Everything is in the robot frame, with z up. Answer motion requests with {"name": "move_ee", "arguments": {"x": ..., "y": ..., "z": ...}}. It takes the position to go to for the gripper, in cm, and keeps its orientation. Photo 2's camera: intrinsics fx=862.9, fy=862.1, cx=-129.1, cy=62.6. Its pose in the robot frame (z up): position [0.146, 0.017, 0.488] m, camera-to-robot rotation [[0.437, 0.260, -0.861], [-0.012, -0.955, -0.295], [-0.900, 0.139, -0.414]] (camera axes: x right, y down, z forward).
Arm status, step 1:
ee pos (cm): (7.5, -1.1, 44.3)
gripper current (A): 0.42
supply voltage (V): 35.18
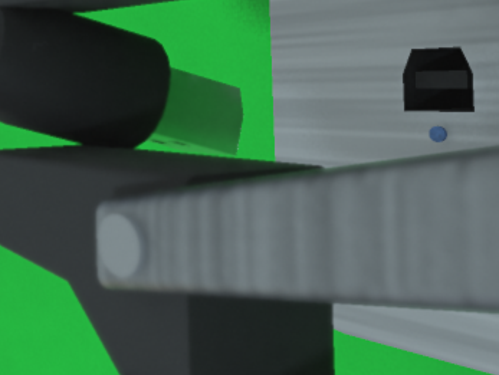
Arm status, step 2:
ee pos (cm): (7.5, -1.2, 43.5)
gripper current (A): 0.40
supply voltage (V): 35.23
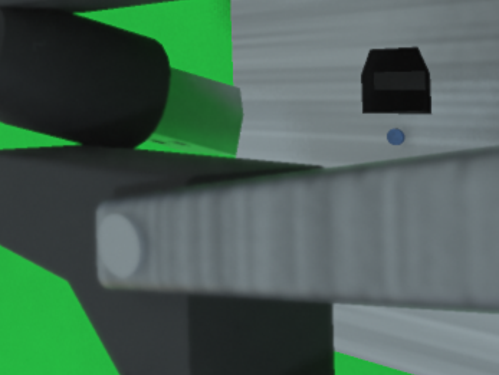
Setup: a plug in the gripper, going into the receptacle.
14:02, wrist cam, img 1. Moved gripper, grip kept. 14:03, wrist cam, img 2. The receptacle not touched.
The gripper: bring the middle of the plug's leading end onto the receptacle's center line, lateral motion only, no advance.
{"name": "move_ee", "arguments": {"x": 7.5, "y": -0.8, "z": 43.4}}

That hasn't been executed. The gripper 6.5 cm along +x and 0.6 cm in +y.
{"name": "move_ee", "arguments": {"x": 14.0, "y": -0.6, "z": 43.5}}

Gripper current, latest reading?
0.40 A
